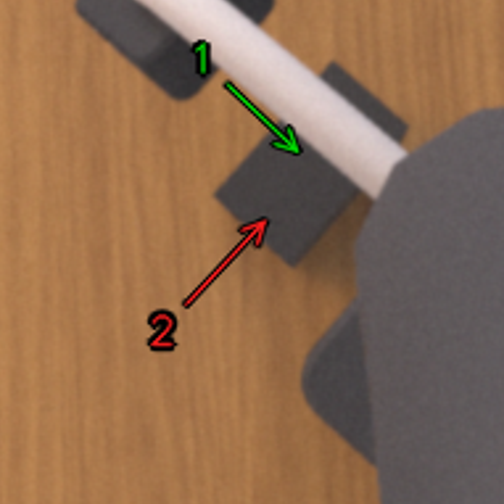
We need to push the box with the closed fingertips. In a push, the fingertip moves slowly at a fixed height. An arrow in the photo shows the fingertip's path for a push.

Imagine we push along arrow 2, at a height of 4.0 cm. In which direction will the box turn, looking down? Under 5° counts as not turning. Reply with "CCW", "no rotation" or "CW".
no rotation
